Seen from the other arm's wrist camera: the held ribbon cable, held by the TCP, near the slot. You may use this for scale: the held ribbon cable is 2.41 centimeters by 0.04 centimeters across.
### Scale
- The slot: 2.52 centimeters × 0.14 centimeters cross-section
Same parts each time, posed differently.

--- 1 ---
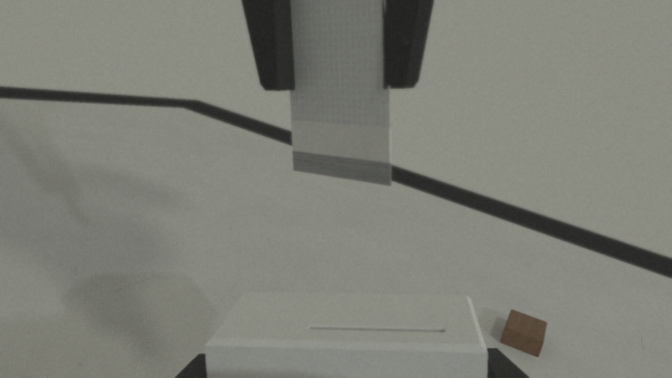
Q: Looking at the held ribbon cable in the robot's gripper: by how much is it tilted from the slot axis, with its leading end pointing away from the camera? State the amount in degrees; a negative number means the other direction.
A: 2
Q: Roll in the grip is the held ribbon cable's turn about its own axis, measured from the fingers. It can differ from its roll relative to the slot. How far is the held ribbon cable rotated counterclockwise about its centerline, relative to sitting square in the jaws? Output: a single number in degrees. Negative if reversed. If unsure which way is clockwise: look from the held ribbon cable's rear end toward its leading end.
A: -14
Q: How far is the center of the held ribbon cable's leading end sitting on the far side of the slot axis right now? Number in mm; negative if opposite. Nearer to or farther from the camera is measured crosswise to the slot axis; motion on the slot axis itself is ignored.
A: 4.5
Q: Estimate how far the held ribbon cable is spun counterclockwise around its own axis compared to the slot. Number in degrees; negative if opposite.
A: -36
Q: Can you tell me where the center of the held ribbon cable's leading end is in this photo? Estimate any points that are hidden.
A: (338, 177)
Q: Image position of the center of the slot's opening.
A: (375, 328)
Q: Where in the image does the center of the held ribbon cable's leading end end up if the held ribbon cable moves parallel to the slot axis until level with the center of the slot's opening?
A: (342, 318)

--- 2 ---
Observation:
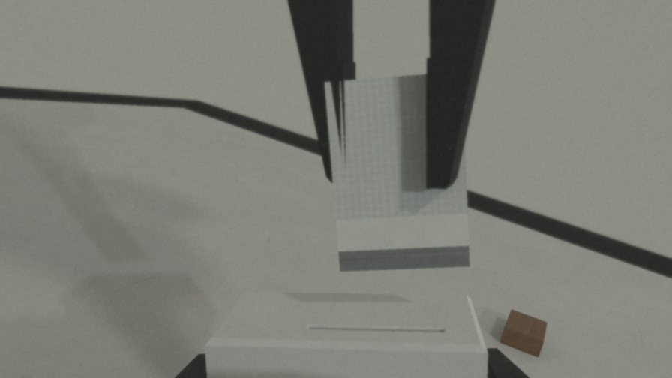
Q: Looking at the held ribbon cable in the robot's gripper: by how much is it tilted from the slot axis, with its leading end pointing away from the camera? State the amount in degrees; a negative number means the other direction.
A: -1
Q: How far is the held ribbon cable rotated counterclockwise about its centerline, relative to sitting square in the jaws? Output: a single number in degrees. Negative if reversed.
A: 19
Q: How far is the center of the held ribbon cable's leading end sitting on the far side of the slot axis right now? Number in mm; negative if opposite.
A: 2.7
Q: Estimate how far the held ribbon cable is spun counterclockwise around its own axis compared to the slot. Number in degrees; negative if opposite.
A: 0
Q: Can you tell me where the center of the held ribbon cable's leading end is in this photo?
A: (404, 268)
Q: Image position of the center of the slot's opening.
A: (375, 328)
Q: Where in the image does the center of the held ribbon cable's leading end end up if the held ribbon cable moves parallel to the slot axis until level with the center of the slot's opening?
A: (404, 322)

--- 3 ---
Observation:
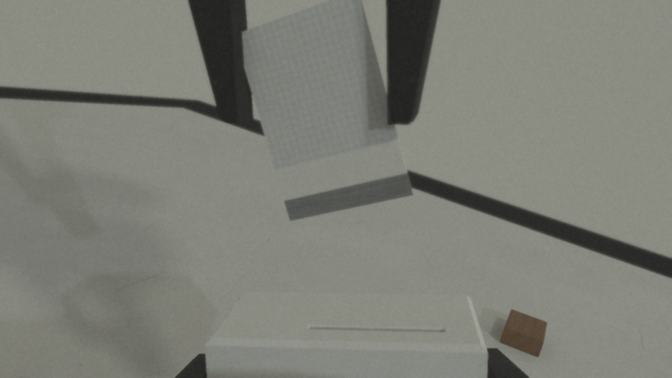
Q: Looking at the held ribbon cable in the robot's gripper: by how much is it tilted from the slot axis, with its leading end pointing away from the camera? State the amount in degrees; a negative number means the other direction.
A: -2
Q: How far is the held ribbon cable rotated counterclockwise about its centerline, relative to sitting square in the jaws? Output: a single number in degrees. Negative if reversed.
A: 0
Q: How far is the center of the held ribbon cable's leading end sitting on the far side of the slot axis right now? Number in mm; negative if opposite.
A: 0.7
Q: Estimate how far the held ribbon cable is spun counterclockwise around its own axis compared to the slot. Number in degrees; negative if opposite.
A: -12
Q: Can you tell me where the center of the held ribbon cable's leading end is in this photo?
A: (349, 208)
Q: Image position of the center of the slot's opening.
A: (375, 328)
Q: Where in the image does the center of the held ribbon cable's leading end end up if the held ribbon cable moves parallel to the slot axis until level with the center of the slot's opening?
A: (351, 326)

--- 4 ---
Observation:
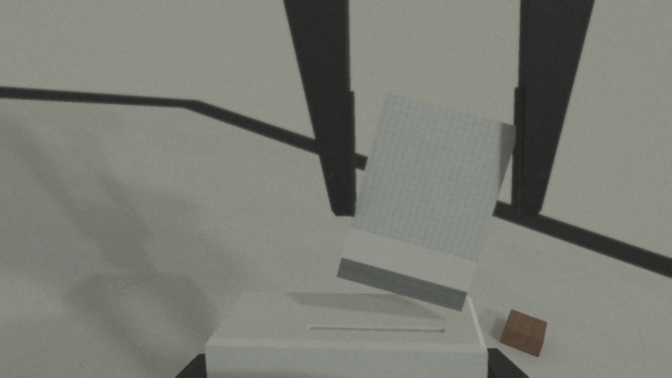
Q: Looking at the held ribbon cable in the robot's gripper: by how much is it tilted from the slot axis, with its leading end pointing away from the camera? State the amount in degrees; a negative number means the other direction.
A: 0
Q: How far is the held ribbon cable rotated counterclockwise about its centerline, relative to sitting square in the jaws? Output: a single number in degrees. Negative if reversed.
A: 0
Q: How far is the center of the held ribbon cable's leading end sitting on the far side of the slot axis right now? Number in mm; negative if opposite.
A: 1.8
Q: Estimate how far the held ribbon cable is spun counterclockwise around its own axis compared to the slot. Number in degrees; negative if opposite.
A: 0
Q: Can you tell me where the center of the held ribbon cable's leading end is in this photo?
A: (398, 293)
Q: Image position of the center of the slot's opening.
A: (375, 328)
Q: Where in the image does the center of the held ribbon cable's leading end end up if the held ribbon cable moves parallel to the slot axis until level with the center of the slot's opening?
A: (398, 324)

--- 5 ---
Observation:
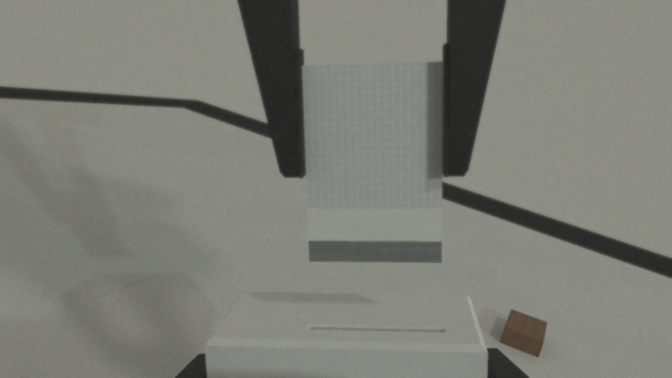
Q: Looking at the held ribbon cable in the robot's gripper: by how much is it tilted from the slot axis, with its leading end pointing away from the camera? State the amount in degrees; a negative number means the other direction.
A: 0
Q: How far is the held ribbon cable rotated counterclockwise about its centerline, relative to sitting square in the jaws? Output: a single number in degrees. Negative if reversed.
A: 0
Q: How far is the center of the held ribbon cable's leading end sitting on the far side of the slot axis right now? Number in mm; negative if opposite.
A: 0.0
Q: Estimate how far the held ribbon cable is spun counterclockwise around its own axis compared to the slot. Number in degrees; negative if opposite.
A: 0
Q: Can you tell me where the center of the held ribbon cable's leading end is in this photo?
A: (374, 261)
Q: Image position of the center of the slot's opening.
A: (375, 328)
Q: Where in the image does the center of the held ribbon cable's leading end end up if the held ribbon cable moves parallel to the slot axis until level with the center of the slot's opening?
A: (375, 328)

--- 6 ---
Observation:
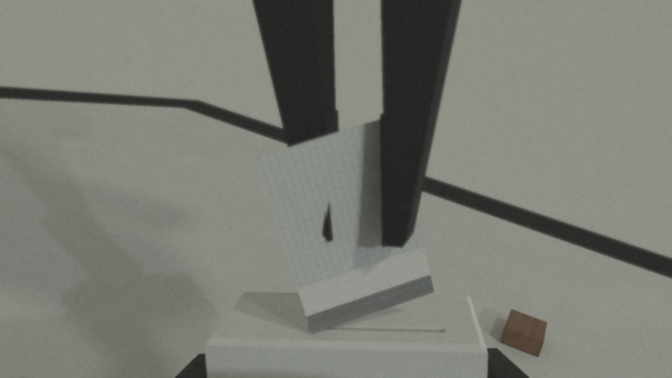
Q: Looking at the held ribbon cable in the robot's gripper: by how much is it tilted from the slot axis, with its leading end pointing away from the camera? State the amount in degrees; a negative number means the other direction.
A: 13
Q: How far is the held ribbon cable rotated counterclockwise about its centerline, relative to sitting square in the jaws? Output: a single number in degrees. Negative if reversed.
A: 33
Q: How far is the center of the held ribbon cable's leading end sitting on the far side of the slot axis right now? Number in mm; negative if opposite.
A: -0.1
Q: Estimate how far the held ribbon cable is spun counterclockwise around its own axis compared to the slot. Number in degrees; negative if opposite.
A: 17
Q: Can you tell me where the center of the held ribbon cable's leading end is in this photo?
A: (373, 312)
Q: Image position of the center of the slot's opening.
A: (375, 328)
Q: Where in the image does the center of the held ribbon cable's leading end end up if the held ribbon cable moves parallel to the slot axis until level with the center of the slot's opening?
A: (373, 328)

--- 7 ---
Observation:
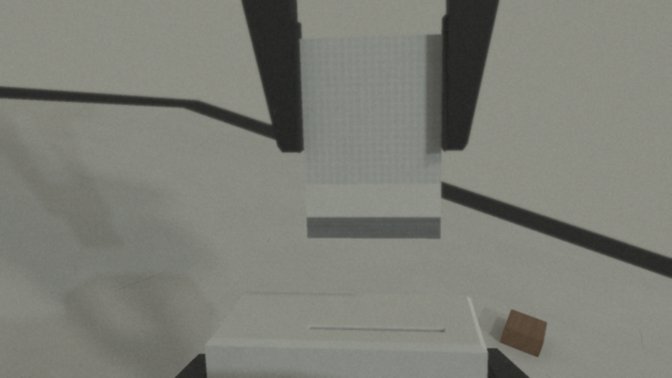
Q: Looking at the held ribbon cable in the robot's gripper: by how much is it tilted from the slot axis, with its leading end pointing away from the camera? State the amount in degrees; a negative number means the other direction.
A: 0
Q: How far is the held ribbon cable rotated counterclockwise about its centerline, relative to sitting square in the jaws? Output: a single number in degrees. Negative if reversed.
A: 0
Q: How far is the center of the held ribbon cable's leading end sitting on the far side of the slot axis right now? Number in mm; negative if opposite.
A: 0.1
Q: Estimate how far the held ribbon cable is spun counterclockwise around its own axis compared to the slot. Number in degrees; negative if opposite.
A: 0
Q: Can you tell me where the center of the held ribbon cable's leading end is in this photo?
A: (373, 238)
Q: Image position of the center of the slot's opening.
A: (375, 328)
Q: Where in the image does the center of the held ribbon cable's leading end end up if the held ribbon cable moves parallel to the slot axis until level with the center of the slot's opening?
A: (374, 327)

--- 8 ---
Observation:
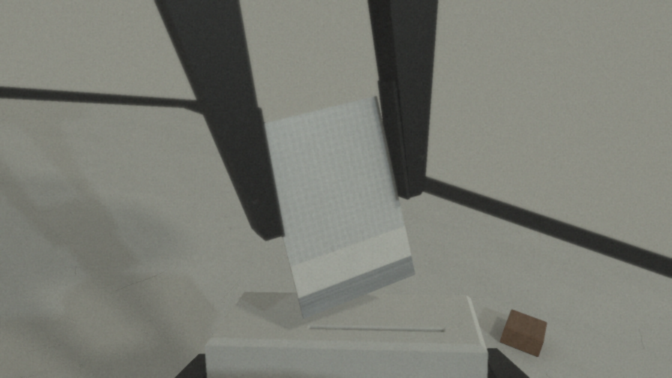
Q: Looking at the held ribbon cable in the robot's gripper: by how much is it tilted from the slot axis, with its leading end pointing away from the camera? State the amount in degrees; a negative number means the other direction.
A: -1
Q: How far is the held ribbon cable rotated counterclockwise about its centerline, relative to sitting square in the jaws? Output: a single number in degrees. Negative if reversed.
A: 0
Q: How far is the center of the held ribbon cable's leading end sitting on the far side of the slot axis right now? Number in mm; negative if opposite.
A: 1.4
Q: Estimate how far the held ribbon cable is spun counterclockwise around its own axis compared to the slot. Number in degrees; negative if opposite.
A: 32
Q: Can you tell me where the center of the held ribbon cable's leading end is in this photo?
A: (361, 295)
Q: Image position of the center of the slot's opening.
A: (375, 328)
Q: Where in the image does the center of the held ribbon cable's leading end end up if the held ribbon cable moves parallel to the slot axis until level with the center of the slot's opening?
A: (362, 325)
